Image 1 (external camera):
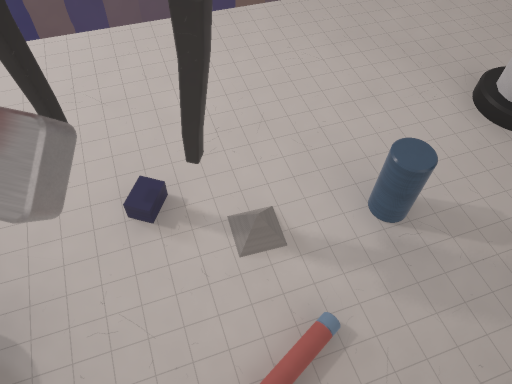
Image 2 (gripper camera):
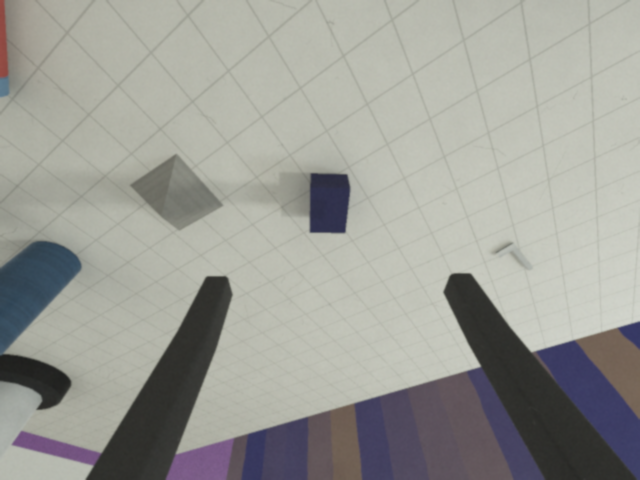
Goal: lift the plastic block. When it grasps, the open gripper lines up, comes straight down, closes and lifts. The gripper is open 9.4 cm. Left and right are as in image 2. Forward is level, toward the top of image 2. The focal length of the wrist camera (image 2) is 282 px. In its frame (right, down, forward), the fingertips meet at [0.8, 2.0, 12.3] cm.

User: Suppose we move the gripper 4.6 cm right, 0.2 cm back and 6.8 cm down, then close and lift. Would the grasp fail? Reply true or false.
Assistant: true
